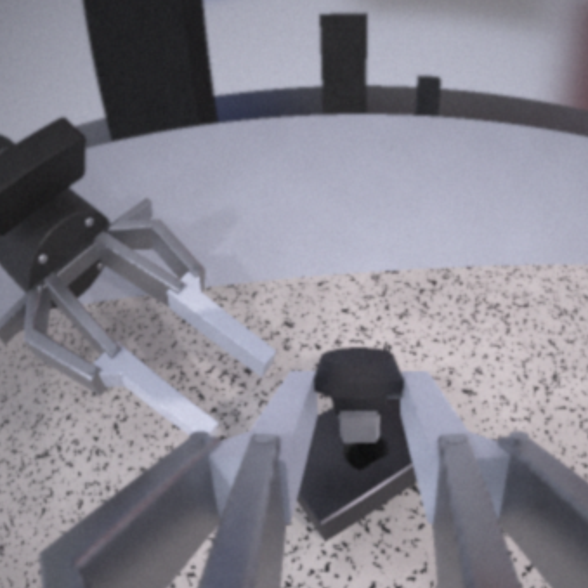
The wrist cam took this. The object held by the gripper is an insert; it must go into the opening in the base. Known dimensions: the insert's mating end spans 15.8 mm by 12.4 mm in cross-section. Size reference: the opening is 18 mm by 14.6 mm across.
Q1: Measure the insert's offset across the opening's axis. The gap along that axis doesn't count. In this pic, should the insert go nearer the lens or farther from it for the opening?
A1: Nearer
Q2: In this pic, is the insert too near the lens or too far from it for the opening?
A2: Too far
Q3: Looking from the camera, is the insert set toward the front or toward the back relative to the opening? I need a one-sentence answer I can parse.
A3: It is set toward the back.
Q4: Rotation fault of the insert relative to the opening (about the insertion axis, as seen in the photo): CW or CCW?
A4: CW
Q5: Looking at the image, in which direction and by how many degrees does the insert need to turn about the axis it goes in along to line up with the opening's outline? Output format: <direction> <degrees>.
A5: counterclockwise 35
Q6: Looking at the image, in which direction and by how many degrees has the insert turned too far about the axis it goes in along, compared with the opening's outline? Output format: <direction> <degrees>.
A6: clockwise 35
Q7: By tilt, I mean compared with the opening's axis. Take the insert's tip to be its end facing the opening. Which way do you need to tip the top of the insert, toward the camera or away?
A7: away
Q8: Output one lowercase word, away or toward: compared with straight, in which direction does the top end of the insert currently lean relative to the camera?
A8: toward
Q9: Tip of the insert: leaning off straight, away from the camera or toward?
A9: Away
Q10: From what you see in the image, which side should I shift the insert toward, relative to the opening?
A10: The right
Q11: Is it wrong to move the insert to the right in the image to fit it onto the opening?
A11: No
